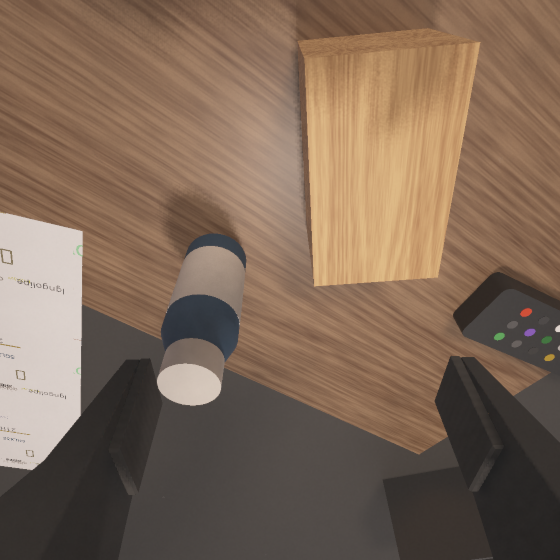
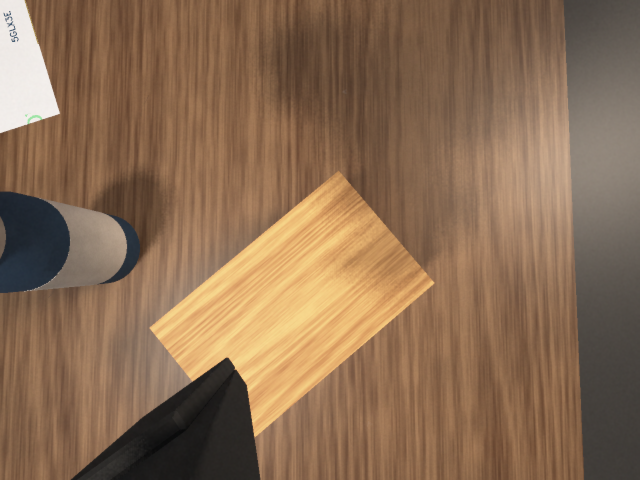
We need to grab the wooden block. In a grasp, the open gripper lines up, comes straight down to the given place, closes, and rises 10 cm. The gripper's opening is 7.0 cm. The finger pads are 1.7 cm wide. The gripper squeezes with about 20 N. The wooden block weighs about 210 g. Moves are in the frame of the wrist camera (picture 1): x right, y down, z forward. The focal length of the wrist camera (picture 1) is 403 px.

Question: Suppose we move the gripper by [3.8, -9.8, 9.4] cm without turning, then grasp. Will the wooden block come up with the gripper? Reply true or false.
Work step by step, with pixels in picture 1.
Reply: Open fingertips: [296, 126] and [441, 125]
Their height above the table: 1.9 cm
Way in: clear.
The fingers overlap it by 4.0 cm from their tips.
Width at the pads: 6.1 cm
Once gripped, the pads press on it head-on.
Weight: about 210 g
Center of mass: [369, 161], 1.3 cm horizontally from the middle of where it's gripped
The pads can hold that.
Answer: true
